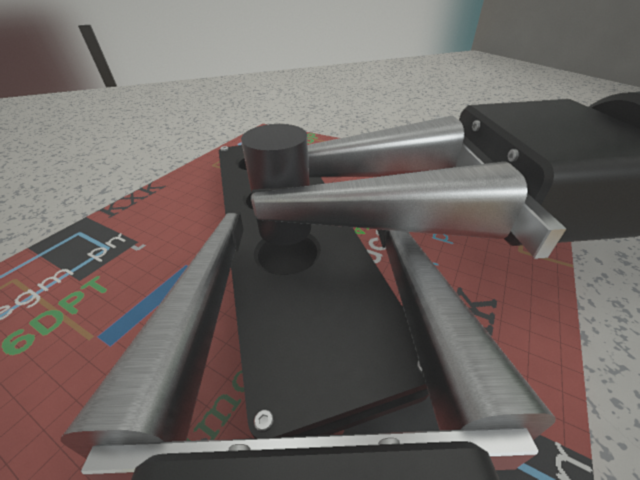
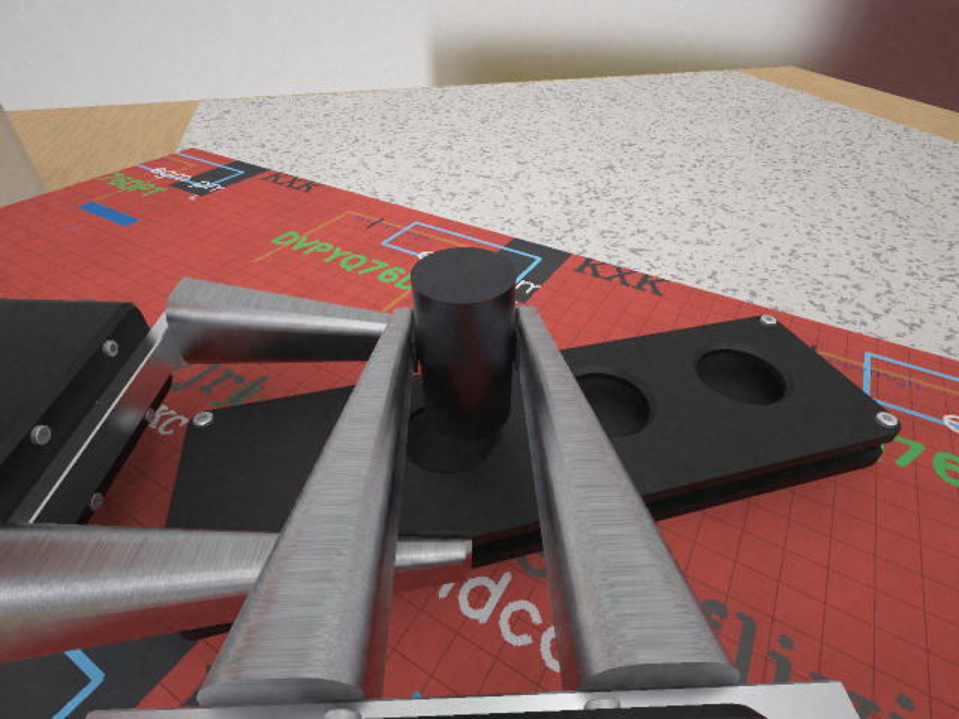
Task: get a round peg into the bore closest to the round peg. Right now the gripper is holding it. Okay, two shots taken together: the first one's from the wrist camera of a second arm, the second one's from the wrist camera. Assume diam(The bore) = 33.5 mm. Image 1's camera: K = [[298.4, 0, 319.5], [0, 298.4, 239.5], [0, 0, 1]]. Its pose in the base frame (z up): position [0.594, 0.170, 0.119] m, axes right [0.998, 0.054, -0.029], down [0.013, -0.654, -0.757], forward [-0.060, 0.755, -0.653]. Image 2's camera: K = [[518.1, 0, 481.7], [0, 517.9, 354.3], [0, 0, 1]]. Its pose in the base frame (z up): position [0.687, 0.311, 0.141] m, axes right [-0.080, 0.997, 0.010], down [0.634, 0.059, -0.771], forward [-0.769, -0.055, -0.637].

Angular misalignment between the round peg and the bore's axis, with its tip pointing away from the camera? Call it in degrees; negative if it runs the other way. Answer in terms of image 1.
1
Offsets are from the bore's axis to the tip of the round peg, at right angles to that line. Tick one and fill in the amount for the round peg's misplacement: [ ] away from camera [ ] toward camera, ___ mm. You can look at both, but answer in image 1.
Away from camera, 7 mm
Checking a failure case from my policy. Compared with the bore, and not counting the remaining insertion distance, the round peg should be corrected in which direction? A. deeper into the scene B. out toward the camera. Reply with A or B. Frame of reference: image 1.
B
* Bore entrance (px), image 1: (287, 250)
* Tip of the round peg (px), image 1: (285, 228)
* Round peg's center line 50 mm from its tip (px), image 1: (275, 140)
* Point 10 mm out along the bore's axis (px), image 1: (285, 236)
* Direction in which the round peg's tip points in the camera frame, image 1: [0.01, 0.75, 0.66]
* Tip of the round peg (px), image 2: (467, 407)
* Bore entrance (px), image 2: (449, 429)
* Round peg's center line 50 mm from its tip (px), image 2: (463, 279)
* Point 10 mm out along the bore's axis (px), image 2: (448, 409)
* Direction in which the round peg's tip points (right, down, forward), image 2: [0.00, 0.76, 0.65]
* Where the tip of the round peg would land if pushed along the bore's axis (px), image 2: (467, 428)
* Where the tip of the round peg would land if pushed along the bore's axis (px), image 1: (287, 242)
